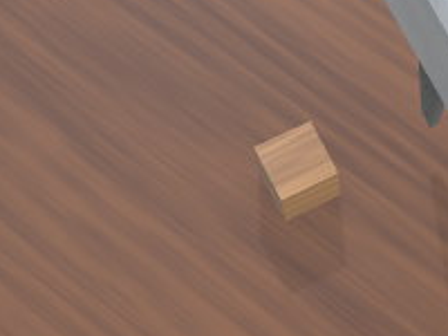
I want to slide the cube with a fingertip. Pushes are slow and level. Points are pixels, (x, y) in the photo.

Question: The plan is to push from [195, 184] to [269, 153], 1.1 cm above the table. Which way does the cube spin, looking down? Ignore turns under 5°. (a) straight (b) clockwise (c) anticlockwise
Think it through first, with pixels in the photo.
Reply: In the photo, it goes mostly right.
The center of mass is at [297, 171].
The push's line passes above the center of mass.
Pushing right, above the center of mass, turns it clockwise.
Answer: b
